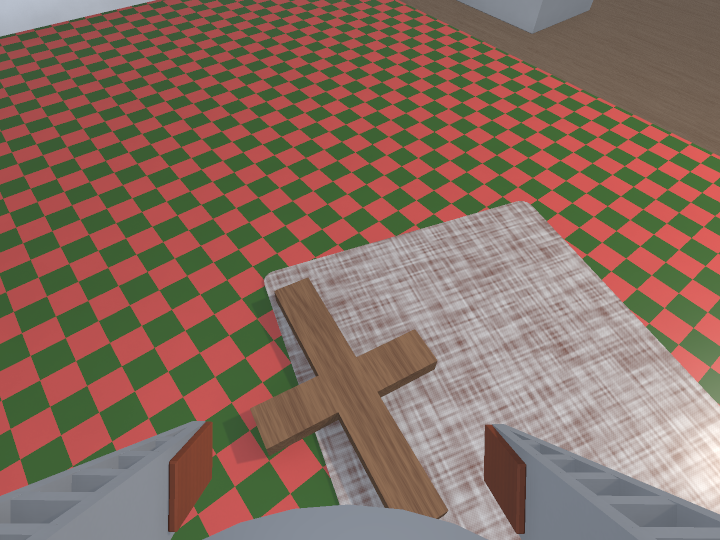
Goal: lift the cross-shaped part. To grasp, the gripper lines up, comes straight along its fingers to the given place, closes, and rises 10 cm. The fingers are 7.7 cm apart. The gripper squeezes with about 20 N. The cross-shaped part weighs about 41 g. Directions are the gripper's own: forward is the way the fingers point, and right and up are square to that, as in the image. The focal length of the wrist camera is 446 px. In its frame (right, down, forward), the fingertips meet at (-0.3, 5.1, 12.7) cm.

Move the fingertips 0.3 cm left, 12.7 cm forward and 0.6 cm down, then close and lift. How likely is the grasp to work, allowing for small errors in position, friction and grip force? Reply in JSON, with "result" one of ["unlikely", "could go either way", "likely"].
{"result": "unlikely"}

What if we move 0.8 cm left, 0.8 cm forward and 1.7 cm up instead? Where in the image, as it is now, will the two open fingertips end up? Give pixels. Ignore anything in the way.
(194, 381) and (449, 384)

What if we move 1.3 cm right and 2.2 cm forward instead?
(273, 422) and (503, 424)

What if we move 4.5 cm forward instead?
(249, 401) and (449, 403)

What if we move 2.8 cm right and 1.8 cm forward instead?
(317, 427) and (553, 430)

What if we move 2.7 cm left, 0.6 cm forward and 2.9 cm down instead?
(128, 537) and (386, 539)

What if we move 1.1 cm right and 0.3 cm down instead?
(250, 459) and (520, 461)
